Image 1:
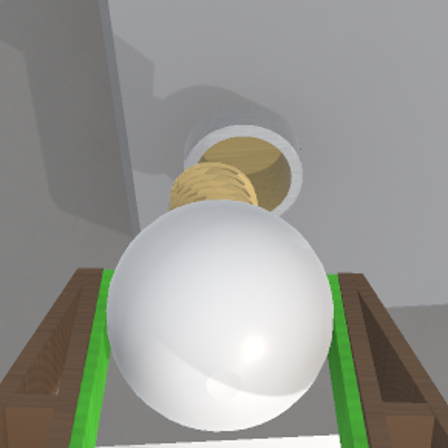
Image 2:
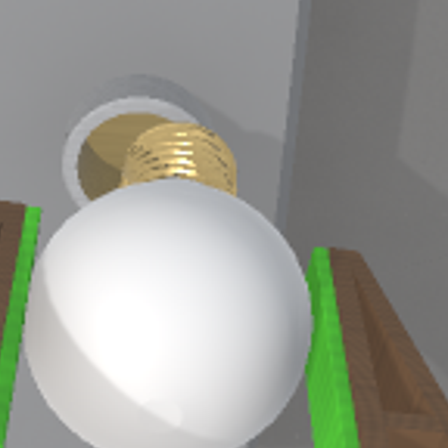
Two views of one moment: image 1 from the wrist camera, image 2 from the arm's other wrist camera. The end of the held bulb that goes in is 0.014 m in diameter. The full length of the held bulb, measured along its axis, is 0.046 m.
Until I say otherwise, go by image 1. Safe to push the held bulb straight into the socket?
No. Swing the held bulb's back end 2 degrees to the left and 4 degrees further from the camera, pivoting on its leading end. Shift the held bulb 4.8 mm to the right and 2.1 mm nearer to the camera. Then push it straight in.
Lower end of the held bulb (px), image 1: (212, 198)
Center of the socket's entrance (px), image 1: (243, 178)
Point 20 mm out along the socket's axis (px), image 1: (245, 252)
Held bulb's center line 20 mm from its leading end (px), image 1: (216, 266)
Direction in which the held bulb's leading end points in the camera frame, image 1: [-0.02, -0.41, 0.91]
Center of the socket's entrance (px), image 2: (138, 168)
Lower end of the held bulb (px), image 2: (179, 168)
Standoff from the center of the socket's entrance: 2.6 mm
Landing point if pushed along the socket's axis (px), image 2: (179, 158)
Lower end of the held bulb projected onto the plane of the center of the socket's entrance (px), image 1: (212, 189)
